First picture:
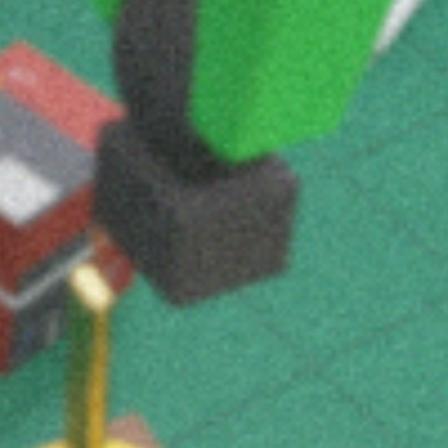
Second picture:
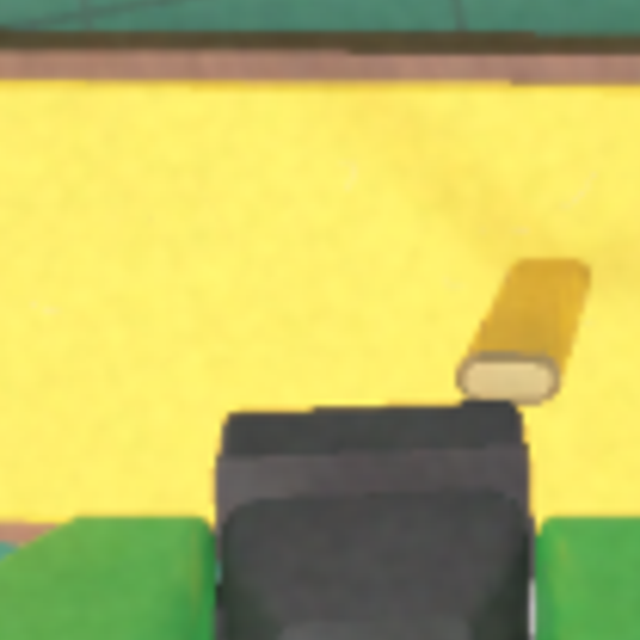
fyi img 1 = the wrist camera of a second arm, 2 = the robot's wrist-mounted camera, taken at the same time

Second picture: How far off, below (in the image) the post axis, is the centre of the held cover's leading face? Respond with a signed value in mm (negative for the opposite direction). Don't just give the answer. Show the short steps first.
Leading end at (376, 522), post at (507, 380)
Gap along the axis ≈ 9.0 mm
Pushed straight on, it lands at (390, 494)
Its miss has a component of 116.3 px toward the bottom of the picture
Scale that way ≈ 17.47 px/mm
Offset = 116.3 / 17.47 = 6.7 mm
Final answer: 6.7
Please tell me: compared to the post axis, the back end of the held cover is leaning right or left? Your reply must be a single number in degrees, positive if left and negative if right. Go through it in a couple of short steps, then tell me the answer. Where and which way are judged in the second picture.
Leading end at (376, 522)
20 mm back along its center line: (377, 628)
If it were straight, that would be at (338, 594)
The difference has a component of 38.9 px right
At about 20.44 px/mm, that's 38.9 / 20.44 = 1.9 mm
Its back end leans asin(1.9 / 20) = 5° that way, so its leading end points left
Final answer: -5
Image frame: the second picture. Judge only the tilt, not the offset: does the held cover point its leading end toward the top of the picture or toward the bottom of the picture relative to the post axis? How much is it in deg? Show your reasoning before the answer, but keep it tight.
Leading end at (376, 522)
20 mm back along its center line: (377, 628)
If it were straight, that would be at (338, 594)
The difference has a component of 33.9 px toward the bottom of the picture
At about 20.25 px/mm, that's 33.9 / 20.25 = 1.7 mm
Its back end leans asin(1.7 / 20) = 5° that way, so its leading end points toward the top of the picture
Final answer: up, 5 degrees
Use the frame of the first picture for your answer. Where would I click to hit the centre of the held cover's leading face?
(187, 244)
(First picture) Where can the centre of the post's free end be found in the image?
(91, 284)
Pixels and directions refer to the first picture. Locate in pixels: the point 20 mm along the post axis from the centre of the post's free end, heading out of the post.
(97, 139)
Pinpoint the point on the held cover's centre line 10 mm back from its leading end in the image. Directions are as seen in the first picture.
(196, 161)
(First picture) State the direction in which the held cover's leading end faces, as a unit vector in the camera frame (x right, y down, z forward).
[-0.01, 0.71, 0.70]
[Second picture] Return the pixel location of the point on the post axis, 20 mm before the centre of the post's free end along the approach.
(486, 433)
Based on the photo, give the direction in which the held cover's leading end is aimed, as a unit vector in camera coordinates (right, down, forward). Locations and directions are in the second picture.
[0.00, -0.17, 0.99]
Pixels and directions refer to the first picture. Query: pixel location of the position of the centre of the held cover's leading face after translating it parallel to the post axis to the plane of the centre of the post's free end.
(182, 307)
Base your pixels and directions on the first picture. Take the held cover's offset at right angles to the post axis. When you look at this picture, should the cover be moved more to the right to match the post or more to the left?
left
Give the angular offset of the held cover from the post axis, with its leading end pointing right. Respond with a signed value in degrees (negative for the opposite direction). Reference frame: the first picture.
-1
